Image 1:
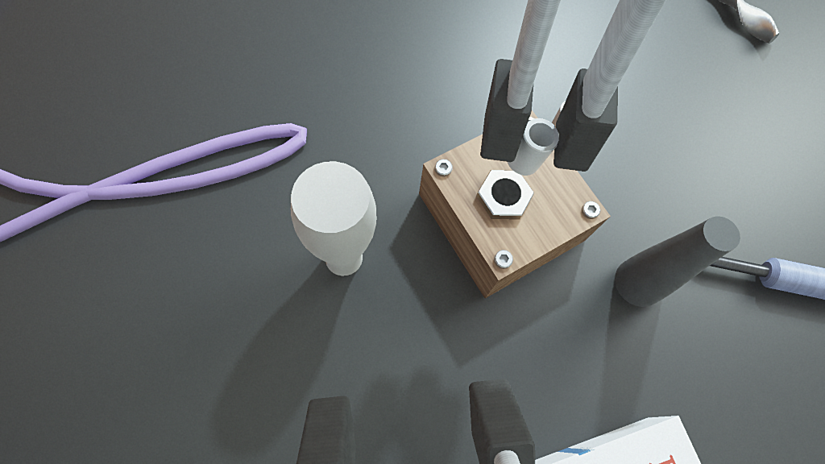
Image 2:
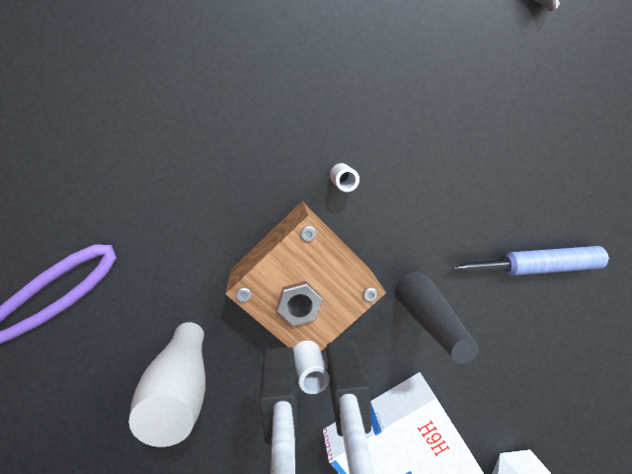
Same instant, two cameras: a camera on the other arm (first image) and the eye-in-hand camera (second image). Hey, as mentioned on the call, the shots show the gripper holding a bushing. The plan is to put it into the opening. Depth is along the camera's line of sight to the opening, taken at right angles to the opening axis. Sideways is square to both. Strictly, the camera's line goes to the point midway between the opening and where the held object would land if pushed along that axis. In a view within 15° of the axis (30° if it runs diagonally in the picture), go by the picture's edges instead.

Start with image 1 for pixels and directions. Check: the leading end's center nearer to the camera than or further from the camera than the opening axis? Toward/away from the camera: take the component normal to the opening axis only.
Nearer
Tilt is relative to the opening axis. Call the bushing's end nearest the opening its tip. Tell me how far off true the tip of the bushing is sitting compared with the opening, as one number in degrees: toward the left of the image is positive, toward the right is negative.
5°
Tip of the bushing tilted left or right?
Left
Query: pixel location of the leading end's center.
(523, 159)
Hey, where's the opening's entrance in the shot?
(506, 191)
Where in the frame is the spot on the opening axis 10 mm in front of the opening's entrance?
(512, 180)
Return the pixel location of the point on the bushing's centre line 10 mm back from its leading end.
(534, 144)
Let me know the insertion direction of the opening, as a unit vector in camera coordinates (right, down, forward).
[-0.05, 0.35, 0.94]
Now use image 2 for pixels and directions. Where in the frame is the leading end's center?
(305, 353)
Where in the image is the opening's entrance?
(299, 305)
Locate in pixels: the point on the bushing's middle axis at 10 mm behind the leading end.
(311, 369)
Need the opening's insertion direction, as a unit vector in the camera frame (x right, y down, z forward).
[-0.12, -0.29, 0.95]
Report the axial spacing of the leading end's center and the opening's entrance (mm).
31
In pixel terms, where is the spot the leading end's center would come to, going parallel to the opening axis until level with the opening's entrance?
(298, 313)
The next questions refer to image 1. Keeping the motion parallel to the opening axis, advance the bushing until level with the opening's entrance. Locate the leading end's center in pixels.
(502, 199)
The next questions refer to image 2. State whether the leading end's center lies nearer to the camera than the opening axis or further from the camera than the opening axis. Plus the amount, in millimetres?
3 mm further
